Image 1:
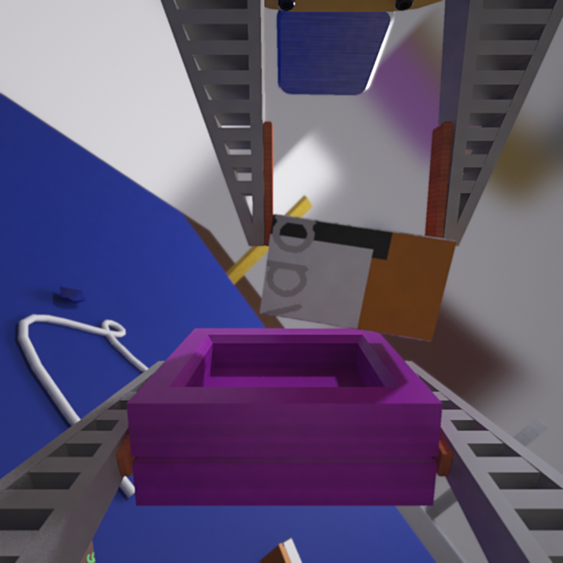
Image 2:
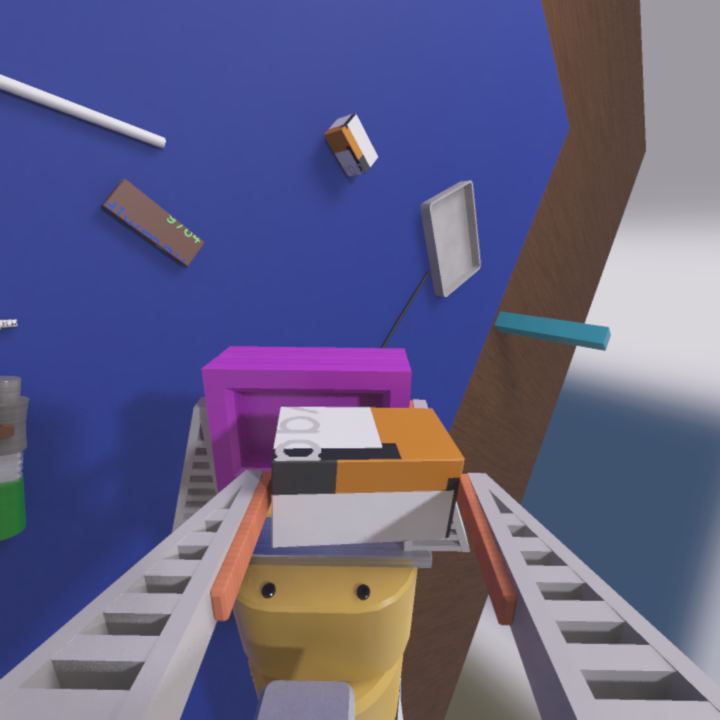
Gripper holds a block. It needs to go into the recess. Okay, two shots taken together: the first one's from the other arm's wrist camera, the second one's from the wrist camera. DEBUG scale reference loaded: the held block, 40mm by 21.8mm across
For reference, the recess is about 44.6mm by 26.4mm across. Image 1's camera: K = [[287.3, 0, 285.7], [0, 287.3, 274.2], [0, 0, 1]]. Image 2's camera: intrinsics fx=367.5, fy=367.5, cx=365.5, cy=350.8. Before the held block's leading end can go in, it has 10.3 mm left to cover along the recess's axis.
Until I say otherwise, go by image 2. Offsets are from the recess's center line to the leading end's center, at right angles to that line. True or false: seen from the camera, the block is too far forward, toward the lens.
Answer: True
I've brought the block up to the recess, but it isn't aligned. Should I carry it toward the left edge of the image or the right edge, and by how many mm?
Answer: The left edge, 13.6 mm
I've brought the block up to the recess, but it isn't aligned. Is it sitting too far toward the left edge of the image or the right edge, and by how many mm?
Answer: The right edge, 13.6 mm
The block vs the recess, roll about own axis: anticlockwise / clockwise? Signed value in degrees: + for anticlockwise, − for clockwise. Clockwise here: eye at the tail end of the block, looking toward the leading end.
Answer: -4
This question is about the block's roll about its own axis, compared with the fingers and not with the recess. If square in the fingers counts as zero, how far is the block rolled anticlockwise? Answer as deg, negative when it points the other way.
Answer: -4
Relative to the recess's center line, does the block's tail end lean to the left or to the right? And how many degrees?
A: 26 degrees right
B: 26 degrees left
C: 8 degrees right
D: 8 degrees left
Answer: C
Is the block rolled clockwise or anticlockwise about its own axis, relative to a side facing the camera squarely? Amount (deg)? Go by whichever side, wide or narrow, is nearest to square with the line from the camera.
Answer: 14 degrees clockwise
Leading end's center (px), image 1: (339, 313)
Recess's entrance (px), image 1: (285, 355)
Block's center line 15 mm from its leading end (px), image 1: (349, 258)
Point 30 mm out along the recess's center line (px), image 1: (284, 240)
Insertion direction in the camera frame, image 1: [0.00, 0.99, 0.16]
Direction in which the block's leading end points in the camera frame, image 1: [-0.15, 0.97, 0.18]
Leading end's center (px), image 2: (355, 442)
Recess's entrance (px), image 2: (308, 435)
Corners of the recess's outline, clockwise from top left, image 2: (231, 394), (383, 396), (381, 473), (239, 471)
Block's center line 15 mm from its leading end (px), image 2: (362, 478)
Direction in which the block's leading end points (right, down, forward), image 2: [-0.13, -0.32, 0.94]
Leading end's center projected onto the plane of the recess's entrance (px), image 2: (357, 424)
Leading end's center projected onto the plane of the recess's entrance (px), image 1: (338, 349)
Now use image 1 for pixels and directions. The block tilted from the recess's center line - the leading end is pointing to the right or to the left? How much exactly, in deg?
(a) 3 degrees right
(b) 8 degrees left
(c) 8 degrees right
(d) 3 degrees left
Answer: b
